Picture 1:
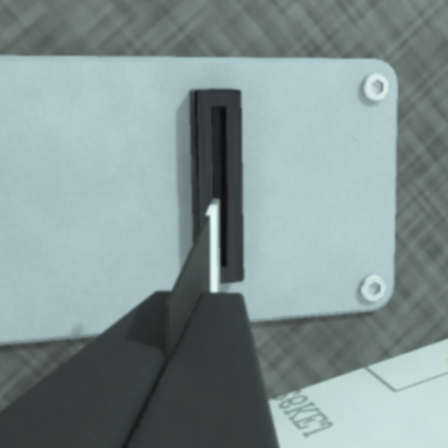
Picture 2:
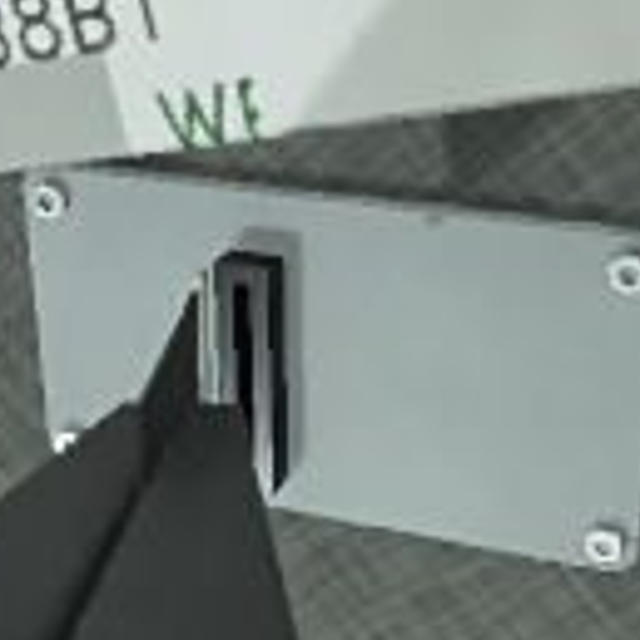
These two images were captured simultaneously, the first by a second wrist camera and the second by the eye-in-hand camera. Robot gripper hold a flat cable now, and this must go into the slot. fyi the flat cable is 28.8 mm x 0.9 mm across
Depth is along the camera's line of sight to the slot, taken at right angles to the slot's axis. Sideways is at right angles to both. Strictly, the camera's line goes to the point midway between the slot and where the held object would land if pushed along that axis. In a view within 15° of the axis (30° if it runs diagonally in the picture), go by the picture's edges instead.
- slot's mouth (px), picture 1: (220, 188)
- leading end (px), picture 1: (216, 283)
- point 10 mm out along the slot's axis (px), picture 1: (233, 196)
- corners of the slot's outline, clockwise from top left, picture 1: (212, 107), (225, 107), (227, 266), (216, 267)
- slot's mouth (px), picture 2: (244, 381)
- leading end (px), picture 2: (206, 381)
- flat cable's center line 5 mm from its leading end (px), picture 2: (201, 394)
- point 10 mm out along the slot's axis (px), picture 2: (214, 410)
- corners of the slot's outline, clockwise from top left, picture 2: (233, 284), (248, 286), (254, 473), (240, 470)
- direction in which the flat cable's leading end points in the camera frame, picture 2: [-0.03, -0.30, 0.95]
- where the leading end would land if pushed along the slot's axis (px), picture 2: (285, 311)
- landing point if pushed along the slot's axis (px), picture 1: (186, 254)
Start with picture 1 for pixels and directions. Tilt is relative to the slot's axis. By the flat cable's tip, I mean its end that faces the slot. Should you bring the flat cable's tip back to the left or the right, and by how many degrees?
The left, 20°
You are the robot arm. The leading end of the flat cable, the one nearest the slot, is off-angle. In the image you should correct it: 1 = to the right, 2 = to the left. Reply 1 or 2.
2
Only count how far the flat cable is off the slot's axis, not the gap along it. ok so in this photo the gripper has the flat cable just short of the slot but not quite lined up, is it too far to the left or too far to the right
too far to the left
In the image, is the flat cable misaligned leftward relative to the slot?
Yes
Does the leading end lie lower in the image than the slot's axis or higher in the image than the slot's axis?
lower
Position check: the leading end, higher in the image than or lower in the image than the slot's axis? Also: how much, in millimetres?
12 mm lower
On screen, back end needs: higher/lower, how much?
Higher, 6°
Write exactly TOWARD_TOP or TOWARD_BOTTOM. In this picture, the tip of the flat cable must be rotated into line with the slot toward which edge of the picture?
TOWARD_BOTTOM
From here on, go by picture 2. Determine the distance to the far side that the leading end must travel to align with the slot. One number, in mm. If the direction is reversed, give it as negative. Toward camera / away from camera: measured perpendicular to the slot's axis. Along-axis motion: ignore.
+13
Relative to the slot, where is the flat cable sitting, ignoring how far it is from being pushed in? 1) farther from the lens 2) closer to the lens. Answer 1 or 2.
2
